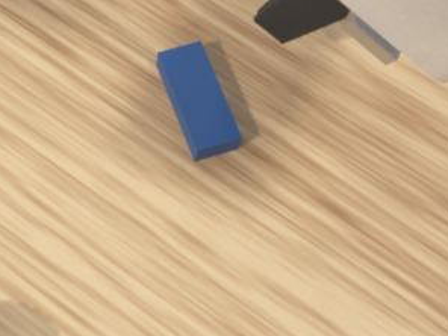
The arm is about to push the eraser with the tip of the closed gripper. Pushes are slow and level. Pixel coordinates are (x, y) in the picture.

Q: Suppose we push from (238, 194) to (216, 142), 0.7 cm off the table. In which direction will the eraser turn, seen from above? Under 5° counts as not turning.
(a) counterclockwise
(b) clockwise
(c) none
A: c
